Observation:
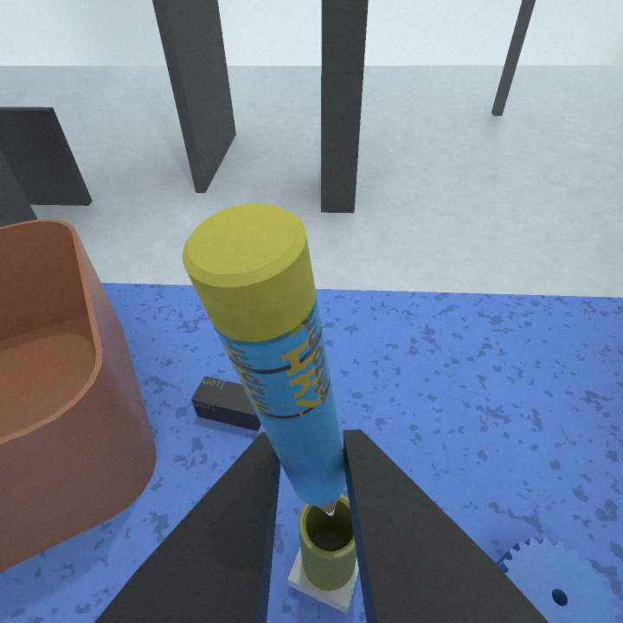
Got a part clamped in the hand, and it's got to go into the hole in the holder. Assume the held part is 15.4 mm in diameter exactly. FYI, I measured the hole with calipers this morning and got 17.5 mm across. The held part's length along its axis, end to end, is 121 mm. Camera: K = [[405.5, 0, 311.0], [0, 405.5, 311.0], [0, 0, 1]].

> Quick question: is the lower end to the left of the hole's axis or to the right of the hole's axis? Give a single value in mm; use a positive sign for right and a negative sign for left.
0.1

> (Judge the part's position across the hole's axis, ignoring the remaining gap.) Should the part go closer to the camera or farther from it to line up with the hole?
Closer

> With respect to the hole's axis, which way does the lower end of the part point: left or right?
Right

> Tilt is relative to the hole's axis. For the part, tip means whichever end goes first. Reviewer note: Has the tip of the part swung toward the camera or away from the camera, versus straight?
The tip has swung 6° away from the camera.

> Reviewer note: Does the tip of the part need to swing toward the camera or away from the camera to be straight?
The tip needs to swing 6° toward the camera.
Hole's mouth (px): [330, 522]
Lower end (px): [331, 513]
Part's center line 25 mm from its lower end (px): [323, 490]
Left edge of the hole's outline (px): [305, 520]
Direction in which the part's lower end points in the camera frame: [0.13, 0.65, 0.75]

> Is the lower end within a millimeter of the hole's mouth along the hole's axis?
No
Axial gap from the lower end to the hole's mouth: 5.1 mm
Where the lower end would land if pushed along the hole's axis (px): [330, 518]
